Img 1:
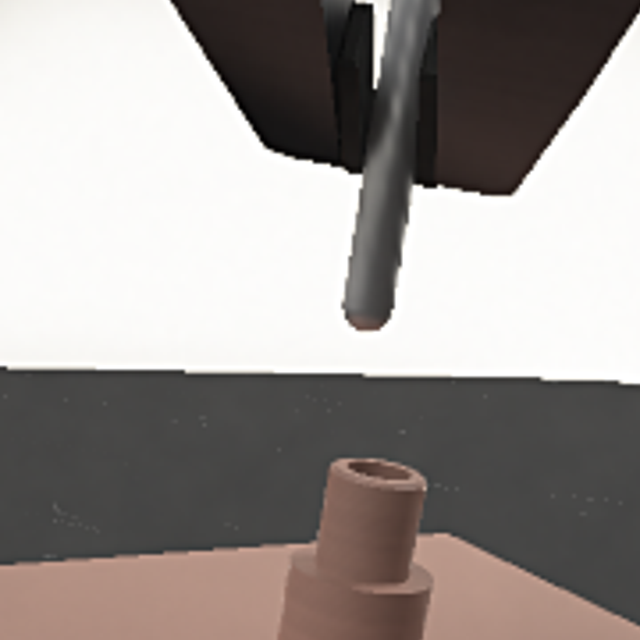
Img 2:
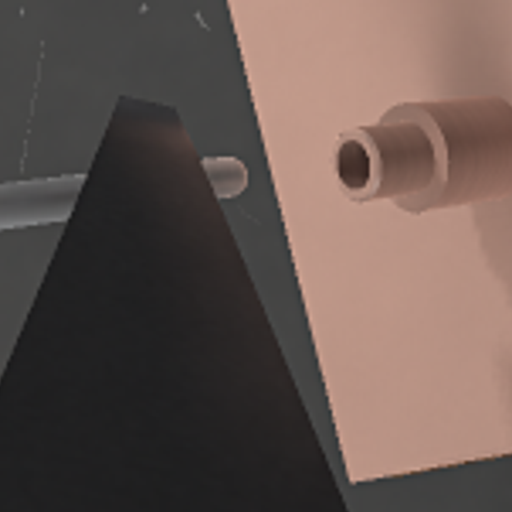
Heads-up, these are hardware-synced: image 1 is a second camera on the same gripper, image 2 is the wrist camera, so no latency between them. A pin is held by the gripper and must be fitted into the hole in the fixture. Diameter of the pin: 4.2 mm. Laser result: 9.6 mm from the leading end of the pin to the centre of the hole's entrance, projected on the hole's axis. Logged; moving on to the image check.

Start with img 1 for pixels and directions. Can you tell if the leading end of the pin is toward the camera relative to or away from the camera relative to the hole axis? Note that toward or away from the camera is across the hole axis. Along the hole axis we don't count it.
Away
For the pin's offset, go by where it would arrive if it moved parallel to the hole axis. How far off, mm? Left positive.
3.1 mm
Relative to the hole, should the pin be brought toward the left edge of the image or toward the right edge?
It should be brought toward the right edge.
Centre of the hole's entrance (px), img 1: (379, 470)
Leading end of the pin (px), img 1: (363, 331)
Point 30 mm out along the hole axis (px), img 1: (448, 73)
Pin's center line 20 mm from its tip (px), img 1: (406, 71)
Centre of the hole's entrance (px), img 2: (353, 165)
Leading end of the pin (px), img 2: (243, 175)
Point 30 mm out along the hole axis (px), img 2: (119, 196)
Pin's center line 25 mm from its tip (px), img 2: (40, 201)
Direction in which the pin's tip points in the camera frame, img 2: [0.80, 0.01, 0.60]
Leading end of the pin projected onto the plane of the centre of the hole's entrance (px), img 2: (311, 166)
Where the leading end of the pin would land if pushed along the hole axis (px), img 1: (344, 446)
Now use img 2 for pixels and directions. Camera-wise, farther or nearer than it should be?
Farther
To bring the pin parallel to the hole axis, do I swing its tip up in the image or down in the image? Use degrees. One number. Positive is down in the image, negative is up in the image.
0
